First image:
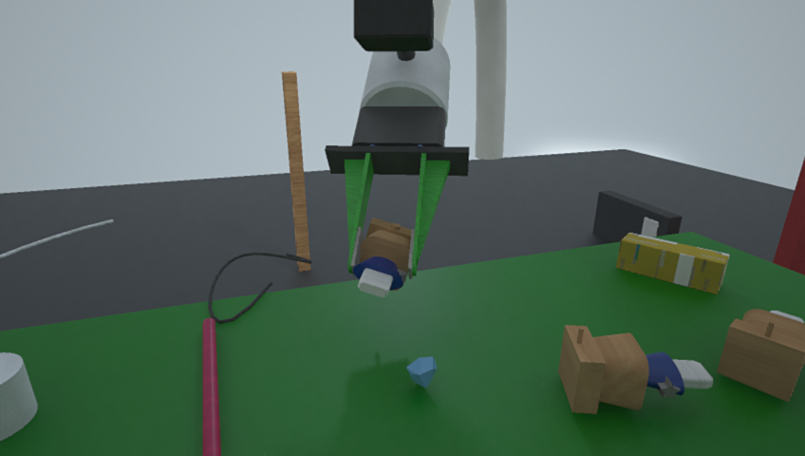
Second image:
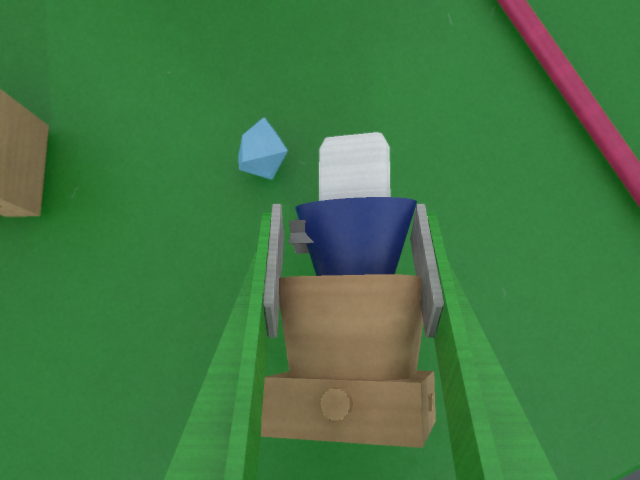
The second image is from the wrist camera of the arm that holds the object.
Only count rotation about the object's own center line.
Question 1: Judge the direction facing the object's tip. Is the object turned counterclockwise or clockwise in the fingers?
Clockwise

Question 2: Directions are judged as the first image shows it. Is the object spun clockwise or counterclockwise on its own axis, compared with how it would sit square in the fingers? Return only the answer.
Clockwise
